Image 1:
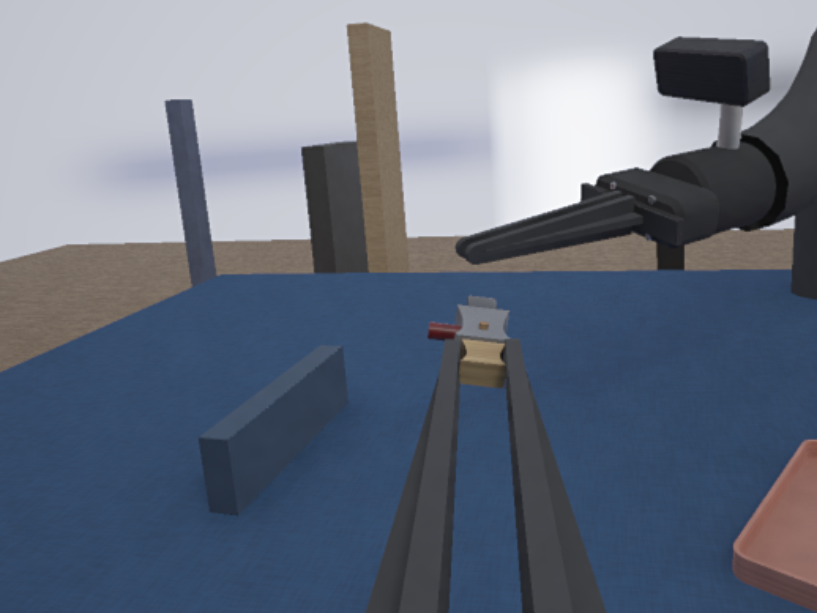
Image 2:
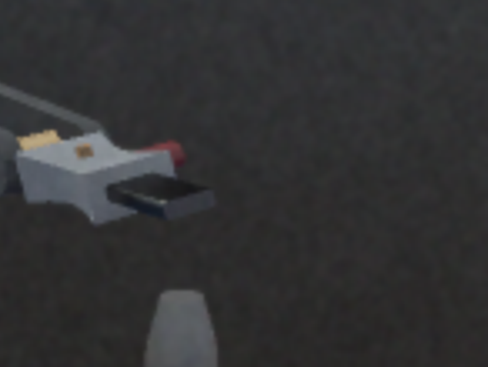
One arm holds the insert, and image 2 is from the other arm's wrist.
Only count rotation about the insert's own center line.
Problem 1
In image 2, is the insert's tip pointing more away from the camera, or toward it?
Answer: toward
